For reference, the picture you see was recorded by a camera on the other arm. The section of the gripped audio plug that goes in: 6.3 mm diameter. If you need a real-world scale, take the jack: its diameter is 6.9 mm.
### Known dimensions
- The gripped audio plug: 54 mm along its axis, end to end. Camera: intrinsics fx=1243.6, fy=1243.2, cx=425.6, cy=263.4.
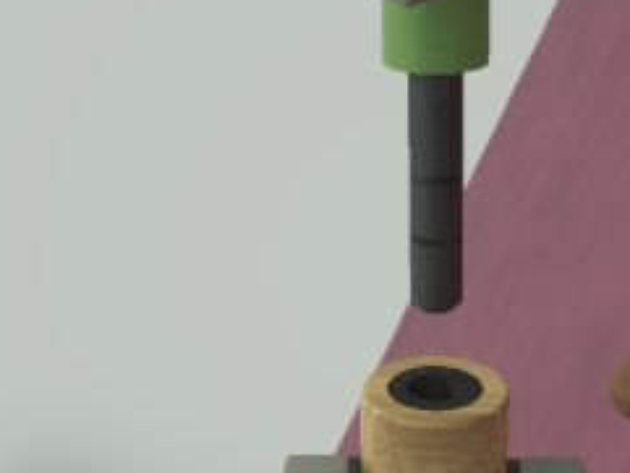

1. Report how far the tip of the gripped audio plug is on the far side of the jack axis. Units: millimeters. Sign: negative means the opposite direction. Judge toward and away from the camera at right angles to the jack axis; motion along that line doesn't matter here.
3.4

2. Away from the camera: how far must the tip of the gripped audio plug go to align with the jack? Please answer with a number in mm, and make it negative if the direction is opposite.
-3.4

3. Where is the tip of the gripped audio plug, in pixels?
(436, 306)

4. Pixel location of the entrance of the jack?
(435, 387)

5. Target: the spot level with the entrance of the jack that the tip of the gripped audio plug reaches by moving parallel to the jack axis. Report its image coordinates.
(435, 375)

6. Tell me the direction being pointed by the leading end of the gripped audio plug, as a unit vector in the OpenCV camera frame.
[0.01, 0.93, 0.38]

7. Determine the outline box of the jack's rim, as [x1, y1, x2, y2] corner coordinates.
[406, 374, 463, 401]

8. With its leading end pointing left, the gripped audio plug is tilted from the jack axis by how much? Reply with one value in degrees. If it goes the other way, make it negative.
-1

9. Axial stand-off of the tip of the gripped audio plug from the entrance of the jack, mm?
9.3 mm

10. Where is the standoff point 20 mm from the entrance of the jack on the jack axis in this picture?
(436, 233)

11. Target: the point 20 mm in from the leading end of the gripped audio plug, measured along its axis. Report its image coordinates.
(436, 147)
